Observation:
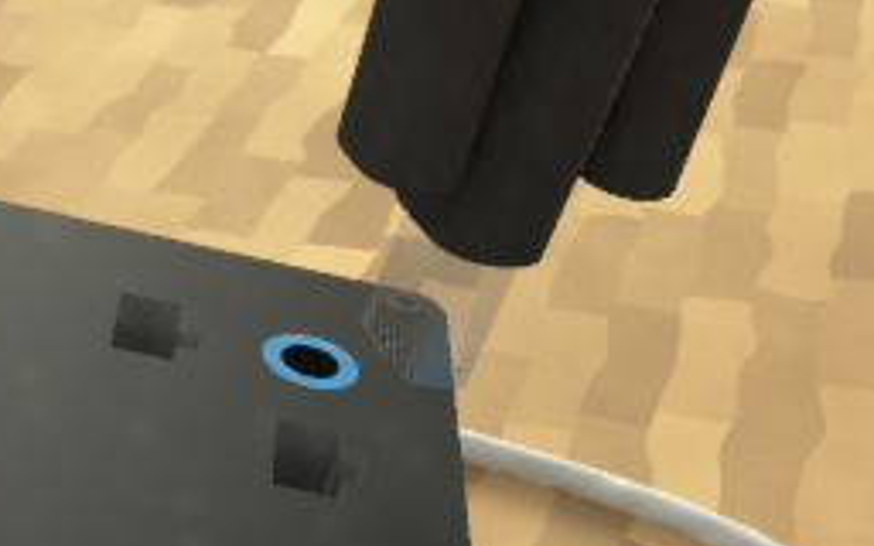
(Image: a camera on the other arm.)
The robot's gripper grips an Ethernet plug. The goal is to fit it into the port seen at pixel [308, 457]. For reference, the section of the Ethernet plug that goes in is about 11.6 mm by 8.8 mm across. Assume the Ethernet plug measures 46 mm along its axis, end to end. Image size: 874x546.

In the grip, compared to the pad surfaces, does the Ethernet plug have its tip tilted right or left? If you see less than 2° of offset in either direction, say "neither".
left

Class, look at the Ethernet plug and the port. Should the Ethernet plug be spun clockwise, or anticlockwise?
clockwise

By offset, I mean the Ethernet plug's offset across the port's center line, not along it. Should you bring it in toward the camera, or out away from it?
In toward the camera

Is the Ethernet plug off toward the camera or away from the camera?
away from the camera

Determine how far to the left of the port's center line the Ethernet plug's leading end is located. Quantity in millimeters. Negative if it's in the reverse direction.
-6.6

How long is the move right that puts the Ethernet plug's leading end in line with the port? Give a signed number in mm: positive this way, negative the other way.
-6.6

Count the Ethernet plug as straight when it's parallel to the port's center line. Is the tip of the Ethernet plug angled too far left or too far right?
Too far left

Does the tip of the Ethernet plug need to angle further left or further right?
Further right
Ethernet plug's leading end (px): (410, 356)
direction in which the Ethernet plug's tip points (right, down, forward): [-0.27, 0.81, 0.52]
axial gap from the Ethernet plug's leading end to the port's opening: 11.0 mm
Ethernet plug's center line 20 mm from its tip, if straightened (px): (470, 181)
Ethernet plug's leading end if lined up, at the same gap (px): (336, 367)
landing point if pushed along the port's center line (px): (380, 444)
